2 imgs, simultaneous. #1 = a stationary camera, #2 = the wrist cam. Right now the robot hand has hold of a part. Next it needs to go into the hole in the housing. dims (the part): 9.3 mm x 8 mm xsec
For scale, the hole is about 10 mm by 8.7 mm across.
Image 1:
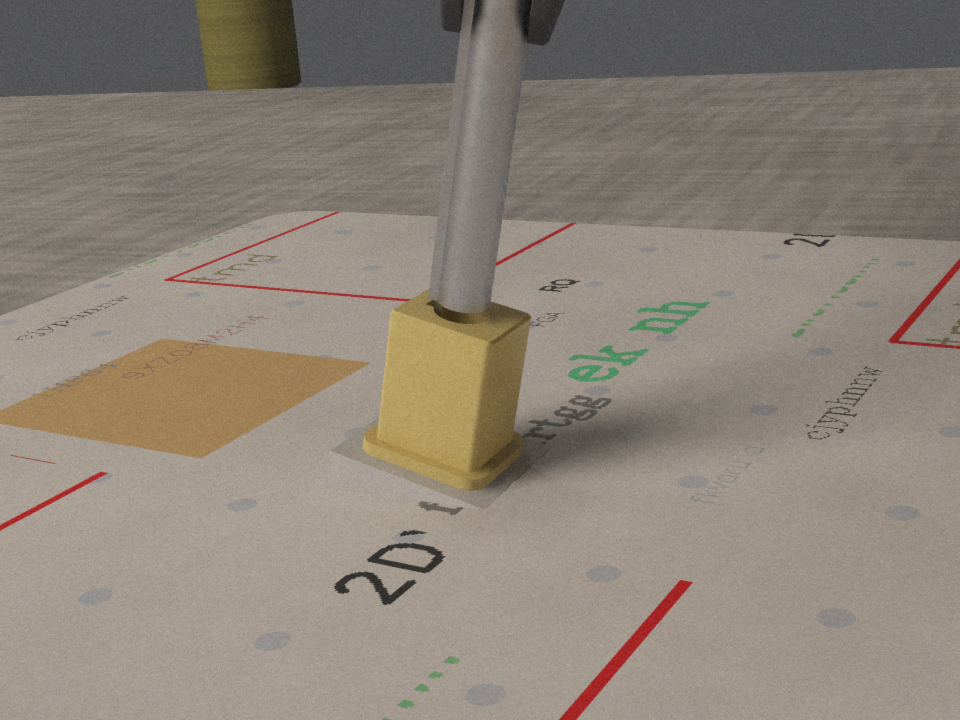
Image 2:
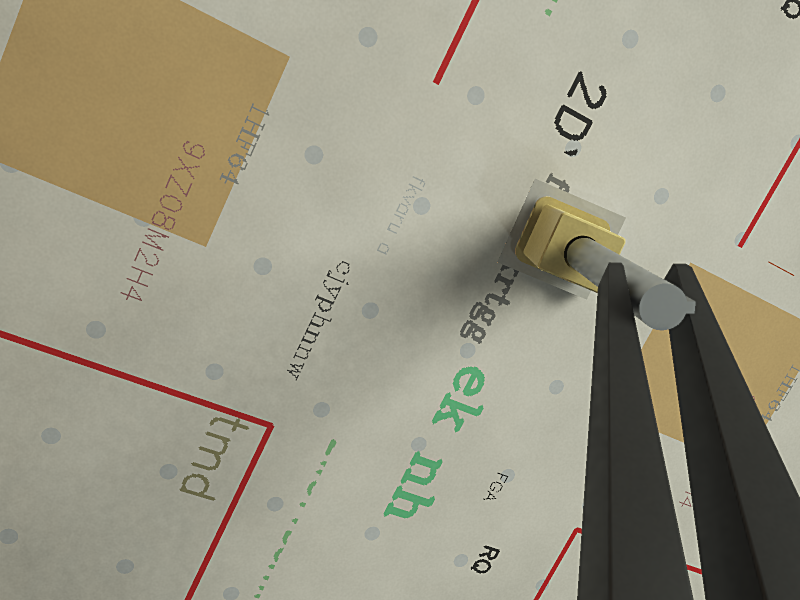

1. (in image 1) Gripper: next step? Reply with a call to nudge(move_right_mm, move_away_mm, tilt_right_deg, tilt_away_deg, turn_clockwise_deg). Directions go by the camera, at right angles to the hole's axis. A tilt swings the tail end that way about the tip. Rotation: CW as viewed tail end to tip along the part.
nudge(0.0, 0.0, 0, 0, 22)
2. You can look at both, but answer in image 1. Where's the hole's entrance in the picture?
[462, 312]
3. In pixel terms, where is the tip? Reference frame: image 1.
[463, 302]
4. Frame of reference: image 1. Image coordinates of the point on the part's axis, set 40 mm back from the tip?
[499, 36]
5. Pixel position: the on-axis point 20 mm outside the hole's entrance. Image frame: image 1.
[479, 185]
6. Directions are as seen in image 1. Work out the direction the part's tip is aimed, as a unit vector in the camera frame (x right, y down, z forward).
[-0.13, 0.90, 0.42]
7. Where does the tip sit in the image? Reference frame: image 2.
[583, 254]
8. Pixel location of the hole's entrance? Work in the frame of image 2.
[581, 253]
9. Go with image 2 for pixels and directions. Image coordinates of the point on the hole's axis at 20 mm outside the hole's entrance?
[603, 268]
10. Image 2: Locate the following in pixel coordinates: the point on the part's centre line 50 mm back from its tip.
[651, 299]
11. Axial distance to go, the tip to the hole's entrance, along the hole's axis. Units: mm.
1.6 mm
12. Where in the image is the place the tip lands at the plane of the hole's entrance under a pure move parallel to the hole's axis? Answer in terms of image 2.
[581, 253]
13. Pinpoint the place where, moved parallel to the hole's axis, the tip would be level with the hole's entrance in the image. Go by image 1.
[462, 312]
